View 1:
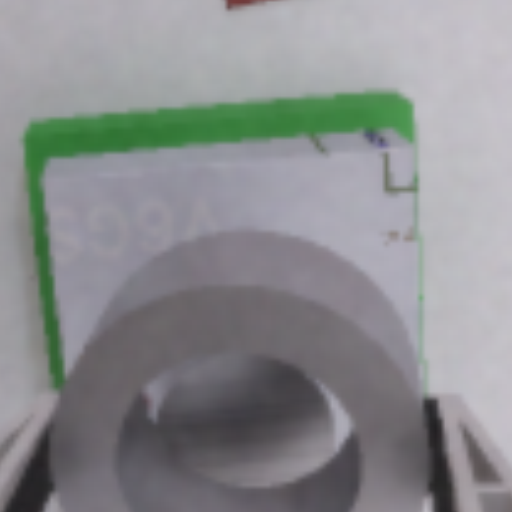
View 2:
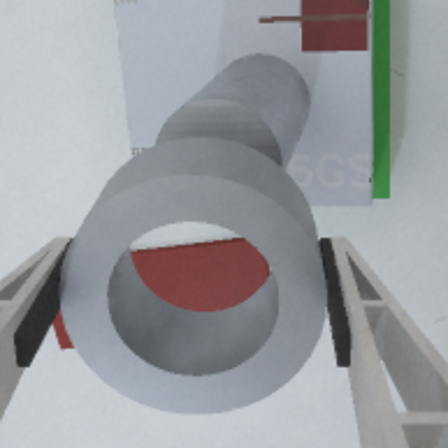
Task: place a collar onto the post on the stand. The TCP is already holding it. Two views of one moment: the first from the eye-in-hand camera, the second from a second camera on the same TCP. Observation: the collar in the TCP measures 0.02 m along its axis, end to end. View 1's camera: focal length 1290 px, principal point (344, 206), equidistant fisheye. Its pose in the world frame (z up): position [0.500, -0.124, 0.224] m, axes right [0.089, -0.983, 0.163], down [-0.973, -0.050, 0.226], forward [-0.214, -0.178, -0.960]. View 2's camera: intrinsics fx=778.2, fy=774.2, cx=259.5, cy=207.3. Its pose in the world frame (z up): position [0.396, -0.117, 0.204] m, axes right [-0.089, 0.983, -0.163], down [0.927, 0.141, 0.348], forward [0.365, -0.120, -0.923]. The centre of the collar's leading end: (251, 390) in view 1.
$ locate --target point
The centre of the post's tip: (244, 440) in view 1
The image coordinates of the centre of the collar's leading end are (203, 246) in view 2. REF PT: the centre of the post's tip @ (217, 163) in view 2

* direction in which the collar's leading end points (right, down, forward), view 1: [0.00, -0.24, 0.97]
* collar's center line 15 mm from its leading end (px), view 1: (241, 446)
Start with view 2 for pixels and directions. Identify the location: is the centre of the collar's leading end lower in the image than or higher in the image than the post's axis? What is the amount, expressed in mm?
lower, 10.8 mm
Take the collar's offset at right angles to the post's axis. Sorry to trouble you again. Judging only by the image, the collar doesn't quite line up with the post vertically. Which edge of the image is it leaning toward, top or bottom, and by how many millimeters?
Bottom, 10.8 mm
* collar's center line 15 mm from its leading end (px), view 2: (196, 286)
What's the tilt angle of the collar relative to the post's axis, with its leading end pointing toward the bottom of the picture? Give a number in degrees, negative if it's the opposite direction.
1
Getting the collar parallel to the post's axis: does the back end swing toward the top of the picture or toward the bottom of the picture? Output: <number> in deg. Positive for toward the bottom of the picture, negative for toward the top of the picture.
1
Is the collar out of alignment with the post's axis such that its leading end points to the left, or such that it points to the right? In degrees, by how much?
left, 9°
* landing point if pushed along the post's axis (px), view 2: (217, 221)
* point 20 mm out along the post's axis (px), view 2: (188, 203)
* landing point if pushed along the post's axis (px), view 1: (242, 356)
